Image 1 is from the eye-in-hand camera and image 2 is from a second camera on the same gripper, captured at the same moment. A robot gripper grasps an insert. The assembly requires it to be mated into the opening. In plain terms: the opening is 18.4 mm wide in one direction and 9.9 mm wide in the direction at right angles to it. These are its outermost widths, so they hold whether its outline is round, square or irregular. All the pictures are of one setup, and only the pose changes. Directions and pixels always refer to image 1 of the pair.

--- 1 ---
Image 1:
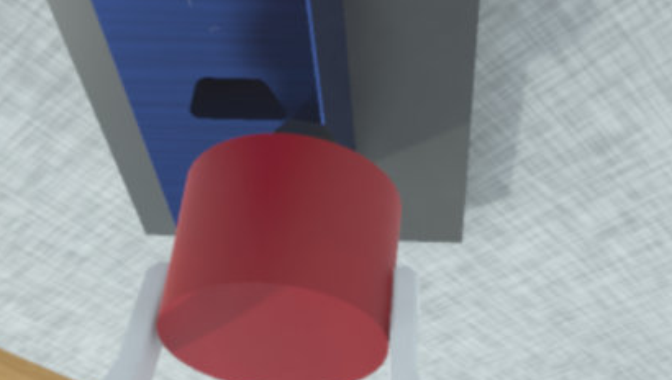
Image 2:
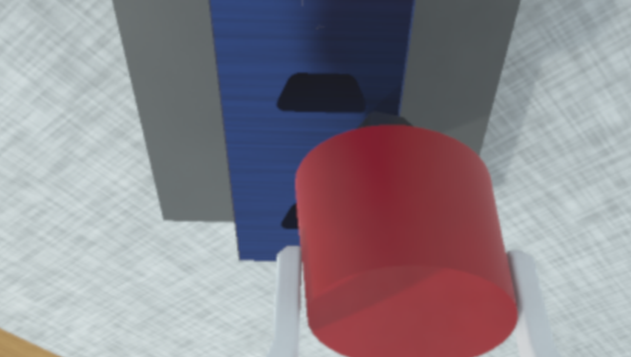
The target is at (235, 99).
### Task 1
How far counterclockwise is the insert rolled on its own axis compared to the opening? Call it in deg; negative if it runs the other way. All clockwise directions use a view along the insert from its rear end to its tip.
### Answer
-14

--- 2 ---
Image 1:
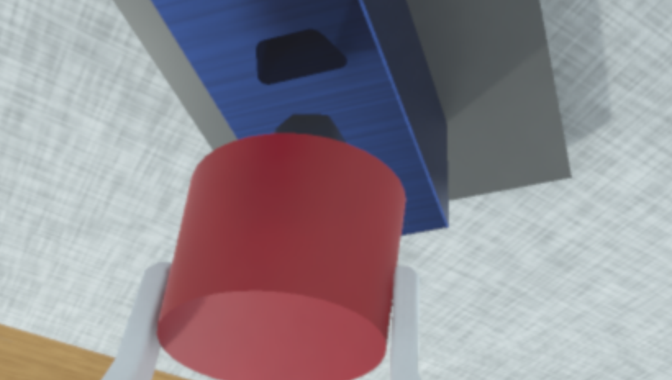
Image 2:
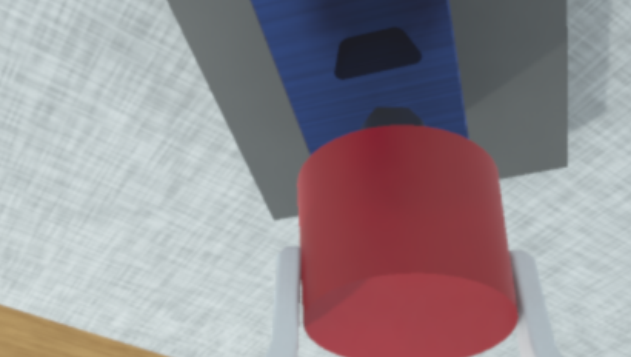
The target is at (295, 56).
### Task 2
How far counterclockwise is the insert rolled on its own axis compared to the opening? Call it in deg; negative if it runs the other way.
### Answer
-16

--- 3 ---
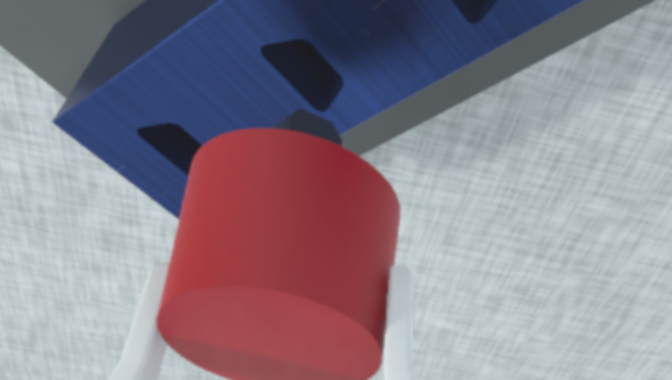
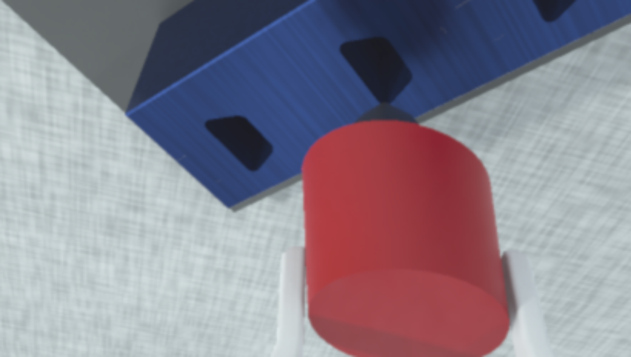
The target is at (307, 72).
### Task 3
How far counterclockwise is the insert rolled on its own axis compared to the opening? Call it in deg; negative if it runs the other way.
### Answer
25

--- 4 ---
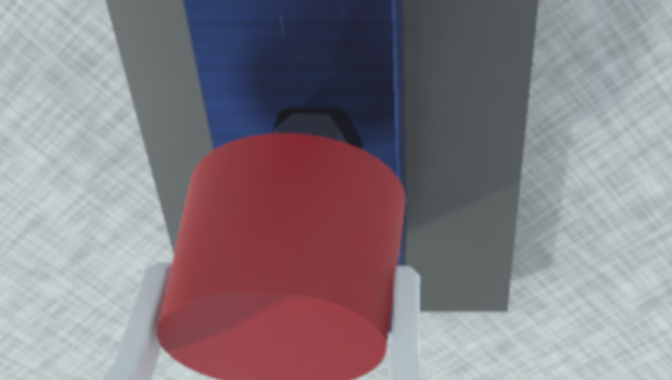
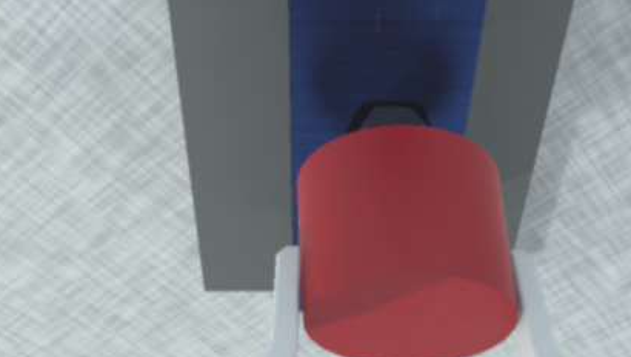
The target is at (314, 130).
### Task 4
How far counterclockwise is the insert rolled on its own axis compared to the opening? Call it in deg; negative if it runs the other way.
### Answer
0

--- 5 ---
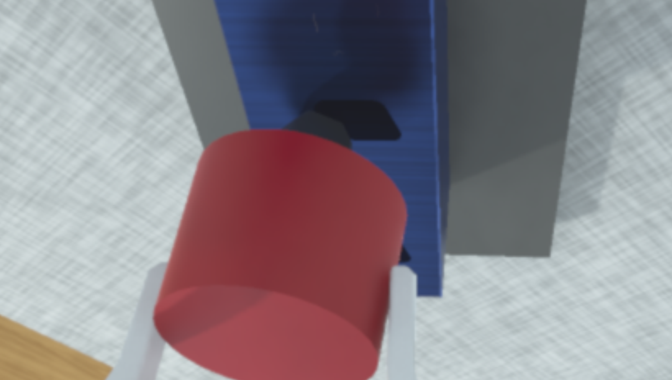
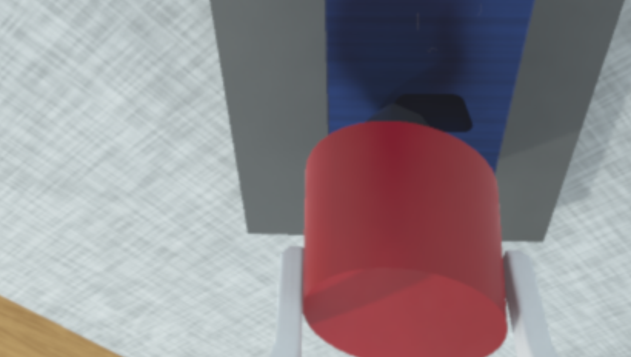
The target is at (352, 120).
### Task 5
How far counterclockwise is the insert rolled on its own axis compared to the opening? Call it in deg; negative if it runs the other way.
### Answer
-28
